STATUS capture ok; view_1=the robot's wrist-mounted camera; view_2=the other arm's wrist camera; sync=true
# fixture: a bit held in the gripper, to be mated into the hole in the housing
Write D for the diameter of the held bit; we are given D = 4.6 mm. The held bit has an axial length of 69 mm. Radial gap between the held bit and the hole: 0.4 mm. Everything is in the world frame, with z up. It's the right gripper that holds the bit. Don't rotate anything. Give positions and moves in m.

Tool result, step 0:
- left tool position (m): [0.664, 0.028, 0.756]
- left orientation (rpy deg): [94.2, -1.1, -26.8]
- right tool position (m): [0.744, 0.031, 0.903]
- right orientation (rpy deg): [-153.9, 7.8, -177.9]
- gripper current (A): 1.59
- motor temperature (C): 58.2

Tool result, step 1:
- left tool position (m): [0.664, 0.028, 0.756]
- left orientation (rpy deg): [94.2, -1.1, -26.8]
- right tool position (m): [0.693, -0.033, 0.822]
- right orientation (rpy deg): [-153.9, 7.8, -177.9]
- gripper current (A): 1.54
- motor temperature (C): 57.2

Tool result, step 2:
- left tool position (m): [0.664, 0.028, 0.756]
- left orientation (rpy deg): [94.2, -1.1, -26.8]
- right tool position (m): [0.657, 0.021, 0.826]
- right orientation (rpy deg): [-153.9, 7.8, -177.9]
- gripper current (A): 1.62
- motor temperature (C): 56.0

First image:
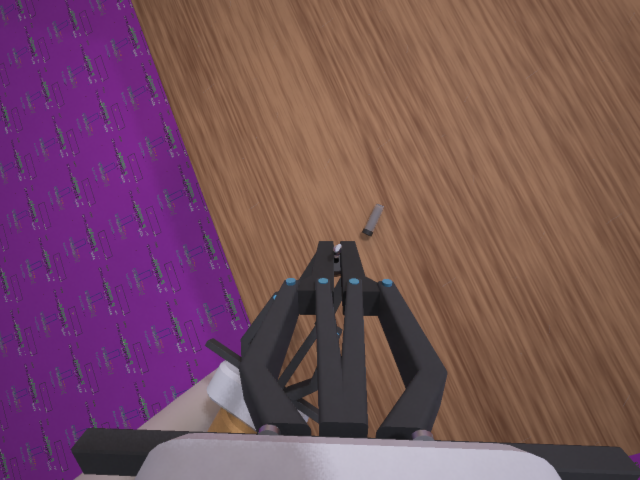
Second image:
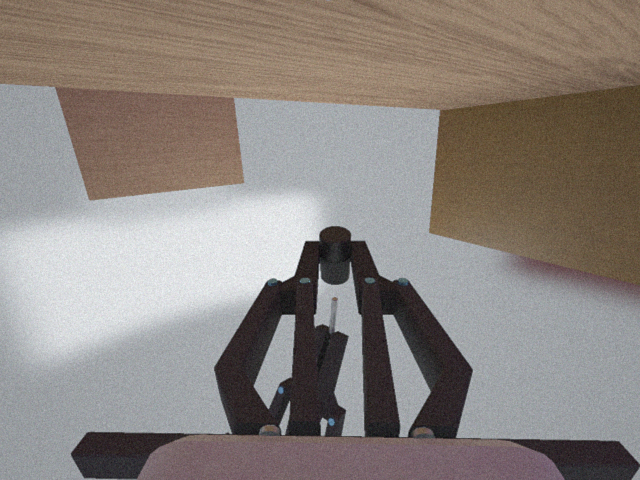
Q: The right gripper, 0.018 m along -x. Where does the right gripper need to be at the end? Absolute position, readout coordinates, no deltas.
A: [0.639, 0.021, 0.826]

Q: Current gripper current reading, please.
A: 1.62 A
